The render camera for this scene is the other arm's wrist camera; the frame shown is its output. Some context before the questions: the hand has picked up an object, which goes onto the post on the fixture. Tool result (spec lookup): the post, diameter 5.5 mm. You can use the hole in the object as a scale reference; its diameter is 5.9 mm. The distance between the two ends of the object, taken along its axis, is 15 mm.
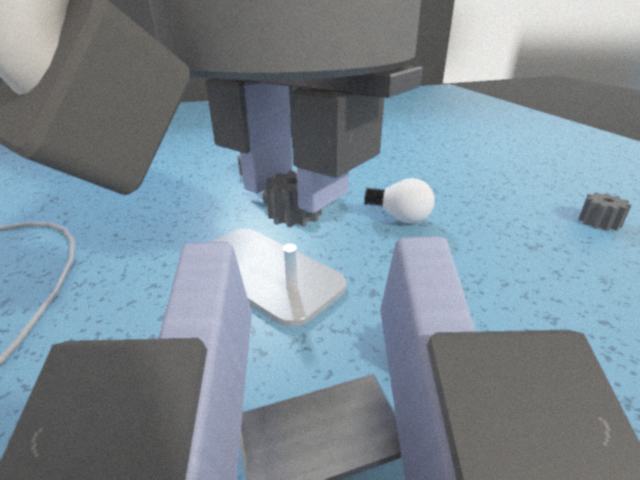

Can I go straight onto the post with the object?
No. Shift the object 3.0 mm left and 1.2 mm away from the camera. Then slide it straight on.
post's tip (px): (289, 247)
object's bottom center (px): (294, 214)
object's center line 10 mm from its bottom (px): (293, 192)
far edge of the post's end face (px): (289, 244)
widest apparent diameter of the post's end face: 13 px
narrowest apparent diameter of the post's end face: 7 px
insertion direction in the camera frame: [0.02, 0.86, 0.50]
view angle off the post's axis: 57°
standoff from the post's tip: 16.9 mm
